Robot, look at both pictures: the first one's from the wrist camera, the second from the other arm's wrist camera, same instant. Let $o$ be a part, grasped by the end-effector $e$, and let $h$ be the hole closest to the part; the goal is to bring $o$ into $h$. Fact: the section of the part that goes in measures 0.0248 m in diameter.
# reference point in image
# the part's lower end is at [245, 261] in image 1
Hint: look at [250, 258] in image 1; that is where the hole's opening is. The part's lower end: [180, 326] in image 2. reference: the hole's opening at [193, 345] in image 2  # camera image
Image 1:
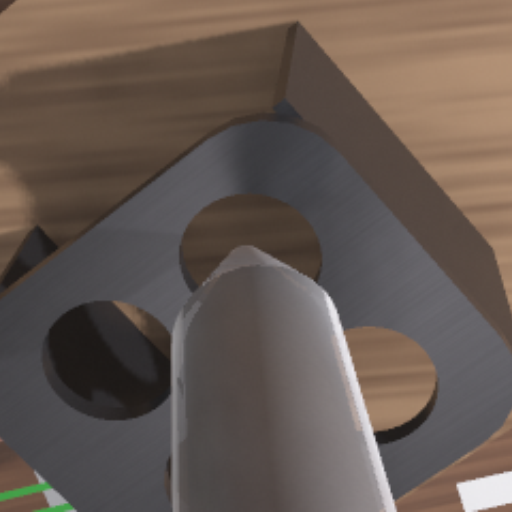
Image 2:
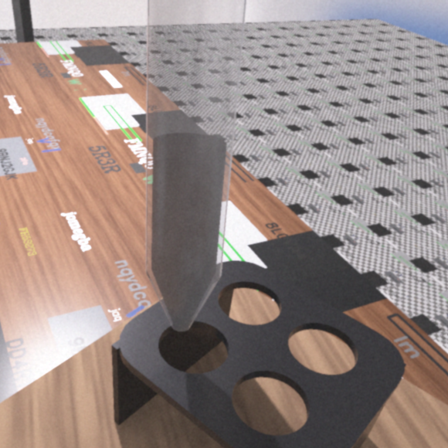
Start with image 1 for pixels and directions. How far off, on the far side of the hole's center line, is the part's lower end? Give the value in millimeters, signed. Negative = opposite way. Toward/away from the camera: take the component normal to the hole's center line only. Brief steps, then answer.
Image 1: tip at [245, 261], hole at [250, 258]
Image 2: tip at [180, 326], hole at [193, 345]
Let g be the gap along the axis, d the offset away from image 1's camera, and s the offset to the right in image 1
s ≈ -0.8 mm
In image 1 it looks 0.6 mm out along the axis: 0.51 g + 0.86 d = 0.6
In image 2 it looks 6.1 mm out along the axis: 0.68 g + 0.04 d + 0.73 s = 6.1
Solving: g = 10.1 mm, d = -5.3 mm
Answer: -5.3
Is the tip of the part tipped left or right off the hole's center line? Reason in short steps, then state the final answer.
Tip at [245, 261]
50 mm back along its center line: [277, 479]
If it were straight, that would be at [202, 482]
The difference has a component of 73.8 px right
At about 8.43 px/mm, that's 73.8 / 8.43 = 8.8 mm
Its tail end leans asin(8.8 / 50) = 10° that way, so its tip points left
Answer: left
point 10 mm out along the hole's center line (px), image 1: [244, 289]
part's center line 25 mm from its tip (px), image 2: [183, 262]
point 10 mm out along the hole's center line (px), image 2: [196, 326]
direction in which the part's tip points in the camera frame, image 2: [-0.05, 0.87, 0.49]
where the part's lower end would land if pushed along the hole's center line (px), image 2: [179, 346]
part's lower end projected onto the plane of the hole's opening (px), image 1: [250, 231]
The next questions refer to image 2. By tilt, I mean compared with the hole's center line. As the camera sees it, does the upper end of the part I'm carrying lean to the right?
No
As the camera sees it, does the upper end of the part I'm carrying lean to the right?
No
